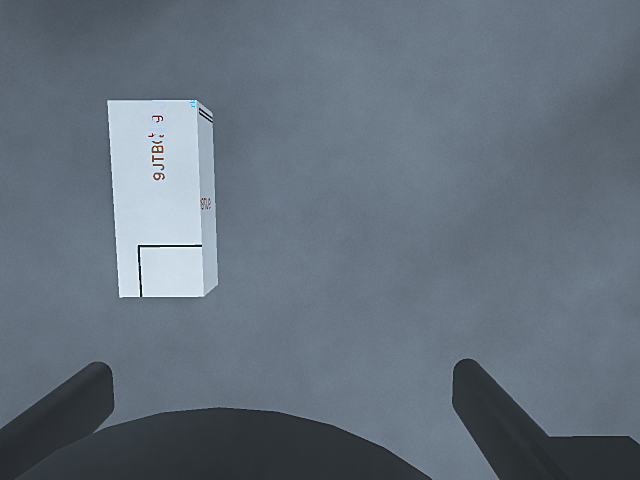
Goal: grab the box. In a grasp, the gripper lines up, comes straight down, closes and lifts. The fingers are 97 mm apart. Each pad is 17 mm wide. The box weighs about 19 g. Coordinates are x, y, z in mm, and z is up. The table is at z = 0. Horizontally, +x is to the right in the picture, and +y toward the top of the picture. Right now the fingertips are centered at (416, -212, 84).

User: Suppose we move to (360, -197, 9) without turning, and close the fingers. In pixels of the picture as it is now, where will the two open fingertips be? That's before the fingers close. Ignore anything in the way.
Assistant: (74, 282) and (280, 281)

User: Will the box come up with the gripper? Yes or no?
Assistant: Yes

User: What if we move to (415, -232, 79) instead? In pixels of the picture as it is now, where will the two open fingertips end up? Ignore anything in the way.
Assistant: (121, 441) and (437, 439)

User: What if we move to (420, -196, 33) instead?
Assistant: (184, 291) and (418, 289)

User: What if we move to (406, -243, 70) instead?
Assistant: (111, 455) and (402, 453)
